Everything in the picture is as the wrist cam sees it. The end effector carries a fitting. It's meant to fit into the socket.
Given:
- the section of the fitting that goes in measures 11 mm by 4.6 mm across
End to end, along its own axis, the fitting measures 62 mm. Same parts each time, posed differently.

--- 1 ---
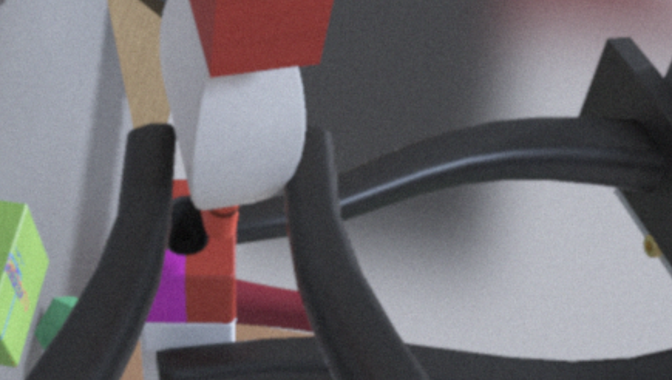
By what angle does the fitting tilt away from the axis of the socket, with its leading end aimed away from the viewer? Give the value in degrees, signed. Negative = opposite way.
13
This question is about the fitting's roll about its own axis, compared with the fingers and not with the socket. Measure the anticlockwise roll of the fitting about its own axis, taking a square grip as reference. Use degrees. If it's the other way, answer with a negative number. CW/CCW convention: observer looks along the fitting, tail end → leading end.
13
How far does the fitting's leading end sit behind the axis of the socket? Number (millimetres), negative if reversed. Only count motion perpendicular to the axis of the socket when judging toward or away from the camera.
-1.7
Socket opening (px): (186, 224)
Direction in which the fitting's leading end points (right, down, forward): [-0.03, 0.57, 0.82]
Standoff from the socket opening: 4.4 mm

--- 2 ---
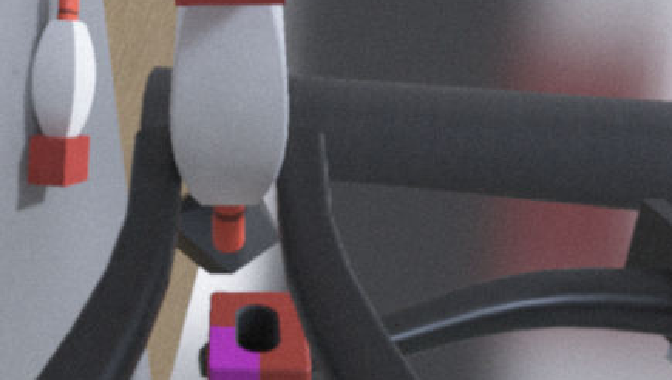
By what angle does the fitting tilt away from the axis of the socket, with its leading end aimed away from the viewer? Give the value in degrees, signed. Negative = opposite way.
17
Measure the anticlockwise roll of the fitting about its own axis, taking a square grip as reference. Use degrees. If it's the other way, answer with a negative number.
0
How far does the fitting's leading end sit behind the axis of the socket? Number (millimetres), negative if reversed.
0.5
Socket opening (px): (257, 327)
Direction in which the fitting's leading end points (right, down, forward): [0.03, 0.74, 0.67]
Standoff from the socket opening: 17.6 mm

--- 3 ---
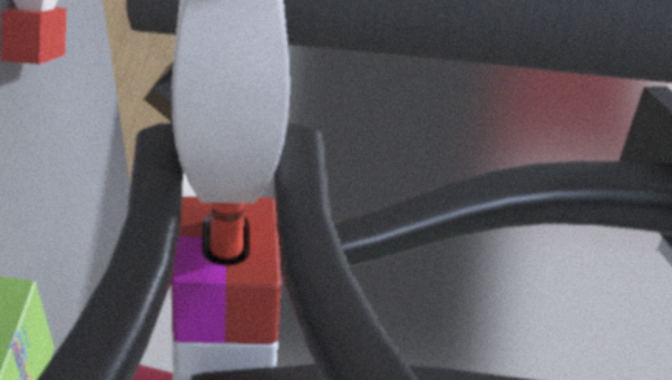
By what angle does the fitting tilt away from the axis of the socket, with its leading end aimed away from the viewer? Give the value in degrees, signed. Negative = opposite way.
0
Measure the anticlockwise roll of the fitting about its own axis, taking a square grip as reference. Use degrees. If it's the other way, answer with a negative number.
0
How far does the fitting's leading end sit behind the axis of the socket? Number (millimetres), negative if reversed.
0.2
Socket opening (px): (226, 237)
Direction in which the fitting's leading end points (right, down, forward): [0.01, 0.83, 0.56]
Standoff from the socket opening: 0.2 mm

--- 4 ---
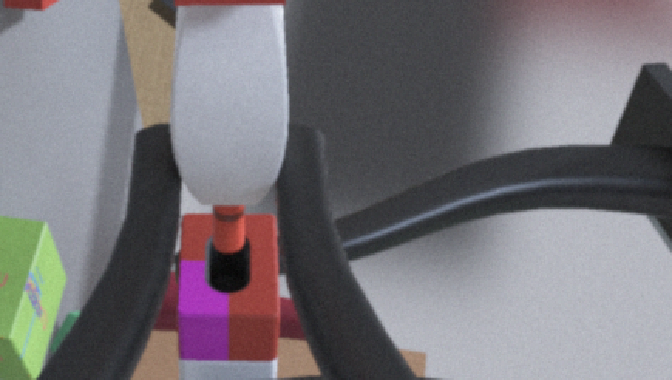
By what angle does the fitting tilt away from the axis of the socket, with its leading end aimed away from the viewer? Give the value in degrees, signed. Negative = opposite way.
0
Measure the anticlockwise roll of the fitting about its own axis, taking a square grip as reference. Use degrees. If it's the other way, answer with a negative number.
0
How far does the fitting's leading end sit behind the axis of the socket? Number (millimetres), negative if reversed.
0.0
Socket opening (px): (228, 261)
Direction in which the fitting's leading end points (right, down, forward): [0.03, 0.74, 0.67]
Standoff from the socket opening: 7.5 mm

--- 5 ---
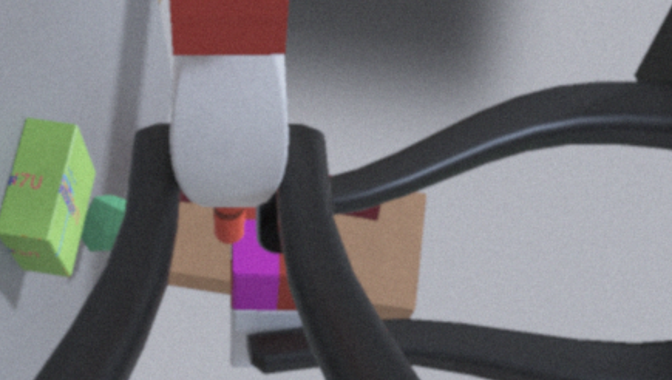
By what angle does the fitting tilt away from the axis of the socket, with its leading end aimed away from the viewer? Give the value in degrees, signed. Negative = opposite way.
0
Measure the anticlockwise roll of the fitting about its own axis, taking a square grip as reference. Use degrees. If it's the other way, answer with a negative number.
0
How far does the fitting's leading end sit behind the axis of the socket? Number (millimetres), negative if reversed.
-7.6
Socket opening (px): (277, 220)
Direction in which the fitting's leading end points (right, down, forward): [0.04, 0.61, 0.79]
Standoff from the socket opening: 11.2 mm

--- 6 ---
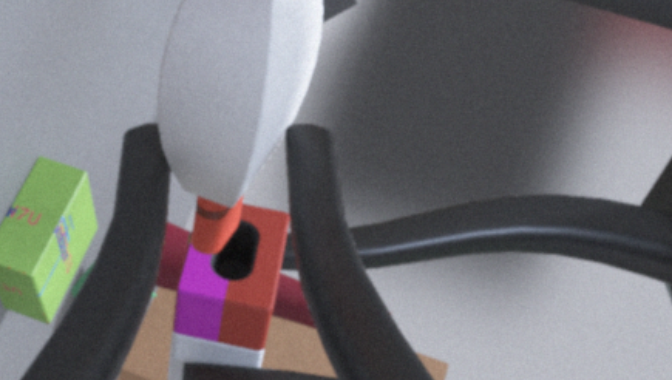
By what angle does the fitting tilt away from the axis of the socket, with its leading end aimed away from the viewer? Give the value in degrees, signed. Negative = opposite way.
-10
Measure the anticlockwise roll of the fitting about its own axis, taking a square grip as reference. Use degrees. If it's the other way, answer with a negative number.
-23
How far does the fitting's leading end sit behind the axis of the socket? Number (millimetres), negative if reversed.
-8.1
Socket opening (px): (235, 249)
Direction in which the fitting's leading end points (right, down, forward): [-0.11, 0.81, 0.58]
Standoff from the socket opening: 11.9 mm

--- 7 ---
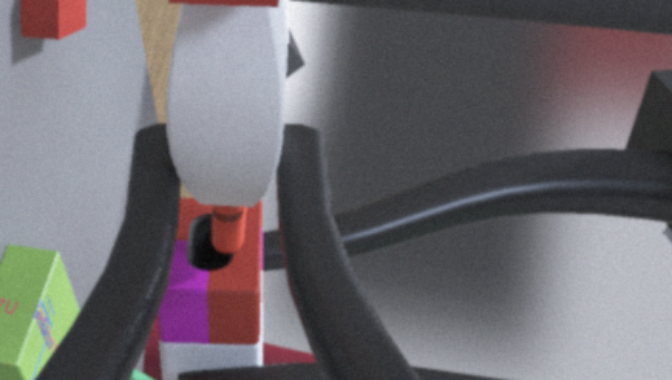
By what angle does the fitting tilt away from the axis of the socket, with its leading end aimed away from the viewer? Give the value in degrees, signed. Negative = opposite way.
5
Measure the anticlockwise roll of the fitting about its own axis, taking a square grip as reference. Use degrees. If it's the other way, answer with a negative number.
-4
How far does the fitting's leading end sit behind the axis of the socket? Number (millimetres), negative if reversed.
-0.3
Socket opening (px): (211, 241)
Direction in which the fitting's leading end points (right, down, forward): [0.03, 0.74, 0.67]
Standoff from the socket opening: 2.9 mm

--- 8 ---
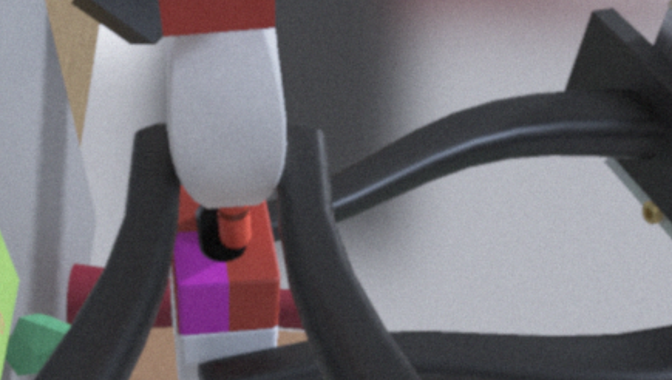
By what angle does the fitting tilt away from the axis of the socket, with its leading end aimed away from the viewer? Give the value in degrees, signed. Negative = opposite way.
5
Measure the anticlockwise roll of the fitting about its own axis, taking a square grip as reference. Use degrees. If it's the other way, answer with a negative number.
3
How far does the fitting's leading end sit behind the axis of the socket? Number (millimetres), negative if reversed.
1.0
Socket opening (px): (220, 229)
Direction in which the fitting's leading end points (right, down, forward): [0.09, 0.67, 0.74]
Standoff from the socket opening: 0.8 mm
